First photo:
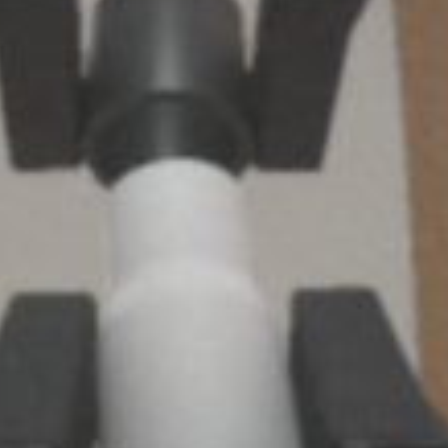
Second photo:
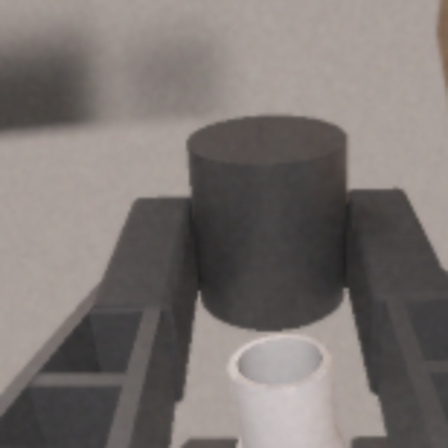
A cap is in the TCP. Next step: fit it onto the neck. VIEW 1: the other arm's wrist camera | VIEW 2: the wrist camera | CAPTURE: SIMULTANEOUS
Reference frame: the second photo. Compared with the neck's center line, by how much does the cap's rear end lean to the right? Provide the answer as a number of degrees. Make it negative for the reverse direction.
4

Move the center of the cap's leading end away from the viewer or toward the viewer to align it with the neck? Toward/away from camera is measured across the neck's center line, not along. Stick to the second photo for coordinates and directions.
Toward

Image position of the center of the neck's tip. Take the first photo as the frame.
(173, 207)

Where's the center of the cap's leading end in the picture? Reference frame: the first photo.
(167, 152)

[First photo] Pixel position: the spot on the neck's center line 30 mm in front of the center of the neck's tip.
(157, 50)

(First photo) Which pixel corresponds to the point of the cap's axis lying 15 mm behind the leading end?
(166, 73)

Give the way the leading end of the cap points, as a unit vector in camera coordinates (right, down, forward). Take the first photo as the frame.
[0.03, 0.87, -0.48]

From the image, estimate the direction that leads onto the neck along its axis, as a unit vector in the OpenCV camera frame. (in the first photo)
[0.10, 0.84, -0.53]

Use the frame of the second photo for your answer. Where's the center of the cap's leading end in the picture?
(272, 292)

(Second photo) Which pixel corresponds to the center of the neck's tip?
(279, 360)

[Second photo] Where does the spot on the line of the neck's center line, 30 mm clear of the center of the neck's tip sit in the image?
(259, 180)

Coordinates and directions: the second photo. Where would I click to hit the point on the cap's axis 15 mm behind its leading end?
(269, 202)

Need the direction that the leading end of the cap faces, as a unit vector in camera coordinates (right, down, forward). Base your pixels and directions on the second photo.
[0.02, 0.89, 0.46]

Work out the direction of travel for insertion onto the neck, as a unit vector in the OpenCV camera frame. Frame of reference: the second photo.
[0.09, 0.91, 0.41]

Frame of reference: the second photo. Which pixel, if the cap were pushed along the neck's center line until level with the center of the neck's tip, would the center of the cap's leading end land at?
(279, 353)

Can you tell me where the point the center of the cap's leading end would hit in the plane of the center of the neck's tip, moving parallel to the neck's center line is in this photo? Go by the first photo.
(173, 218)
